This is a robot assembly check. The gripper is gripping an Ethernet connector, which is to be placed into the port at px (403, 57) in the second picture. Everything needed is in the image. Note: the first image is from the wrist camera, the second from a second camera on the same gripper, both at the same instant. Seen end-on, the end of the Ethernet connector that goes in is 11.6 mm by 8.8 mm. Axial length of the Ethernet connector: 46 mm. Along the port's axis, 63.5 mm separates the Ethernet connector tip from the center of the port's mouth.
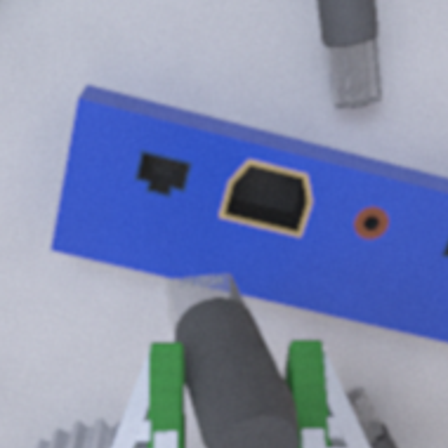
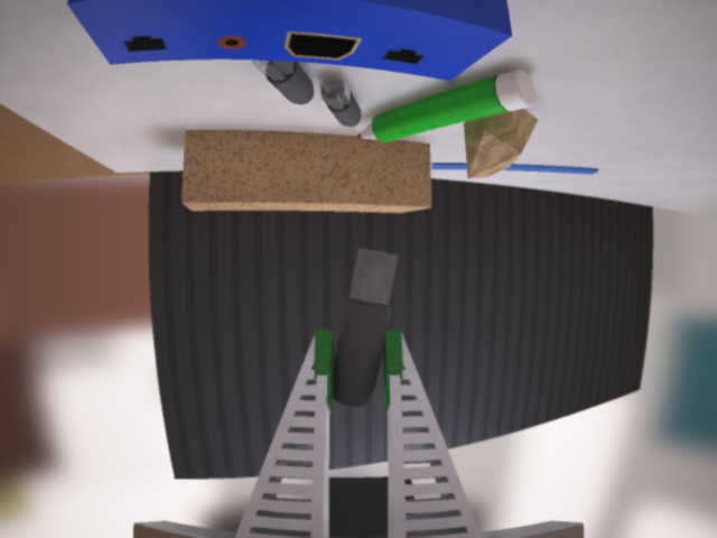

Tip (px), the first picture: (198, 292)
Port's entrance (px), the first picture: (163, 171)
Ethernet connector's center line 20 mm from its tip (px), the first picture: (220, 349)
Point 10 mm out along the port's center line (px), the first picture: (161, 183)
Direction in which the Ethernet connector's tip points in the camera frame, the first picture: [-0.19, -0.50, 0.85]
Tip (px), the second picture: (377, 251)
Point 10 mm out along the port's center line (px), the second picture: (404, 84)
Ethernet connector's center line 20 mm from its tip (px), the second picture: (365, 318)
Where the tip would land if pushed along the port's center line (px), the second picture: (376, 51)
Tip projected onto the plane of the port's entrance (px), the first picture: (199, 185)
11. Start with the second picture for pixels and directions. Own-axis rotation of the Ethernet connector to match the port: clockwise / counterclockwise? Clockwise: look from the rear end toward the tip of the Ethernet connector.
Clockwise
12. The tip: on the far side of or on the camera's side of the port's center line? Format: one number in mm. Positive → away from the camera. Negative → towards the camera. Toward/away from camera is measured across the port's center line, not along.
-4.4
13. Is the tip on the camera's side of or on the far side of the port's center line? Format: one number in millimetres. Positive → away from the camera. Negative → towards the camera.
-4.4
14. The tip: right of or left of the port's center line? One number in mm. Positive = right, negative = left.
-8.5
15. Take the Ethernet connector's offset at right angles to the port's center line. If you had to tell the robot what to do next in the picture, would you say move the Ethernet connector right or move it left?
I'd say move it right.
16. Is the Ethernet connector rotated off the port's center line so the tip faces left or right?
Right
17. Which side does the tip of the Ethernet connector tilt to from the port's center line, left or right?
Right
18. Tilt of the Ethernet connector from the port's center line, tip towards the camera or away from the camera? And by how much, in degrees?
4° away
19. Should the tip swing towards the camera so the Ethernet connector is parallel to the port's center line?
Yes
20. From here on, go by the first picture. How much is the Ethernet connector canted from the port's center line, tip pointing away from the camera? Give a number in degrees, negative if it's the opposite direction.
-2
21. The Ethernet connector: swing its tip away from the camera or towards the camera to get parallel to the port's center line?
Away
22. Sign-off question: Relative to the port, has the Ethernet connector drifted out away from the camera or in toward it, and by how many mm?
Out away from the camera, 2.7 mm
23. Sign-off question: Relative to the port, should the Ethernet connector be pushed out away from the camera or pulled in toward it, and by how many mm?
In toward the camera, 2.7 mm
